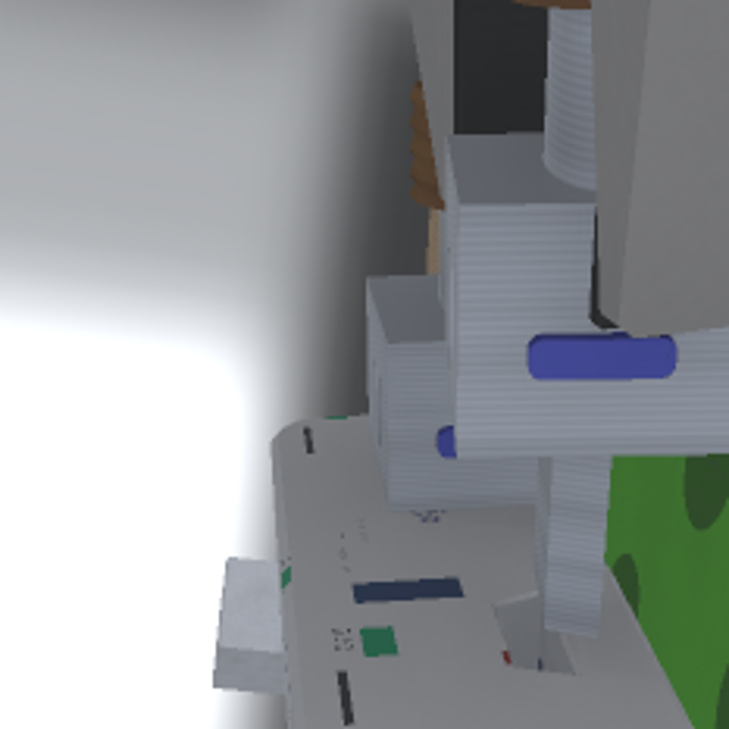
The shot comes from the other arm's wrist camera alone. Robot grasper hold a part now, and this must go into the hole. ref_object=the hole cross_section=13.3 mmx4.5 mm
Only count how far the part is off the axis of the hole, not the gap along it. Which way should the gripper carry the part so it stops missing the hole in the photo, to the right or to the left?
It should carry it to the left.
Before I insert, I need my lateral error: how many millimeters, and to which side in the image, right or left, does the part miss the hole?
2.3 mm, right
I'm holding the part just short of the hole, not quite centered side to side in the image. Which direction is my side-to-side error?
Rightward.
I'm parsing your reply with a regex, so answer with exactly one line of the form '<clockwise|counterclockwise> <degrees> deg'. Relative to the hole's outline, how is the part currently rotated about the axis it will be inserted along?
clockwise 6 deg
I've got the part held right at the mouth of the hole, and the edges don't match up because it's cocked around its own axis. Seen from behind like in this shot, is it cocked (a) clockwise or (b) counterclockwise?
a
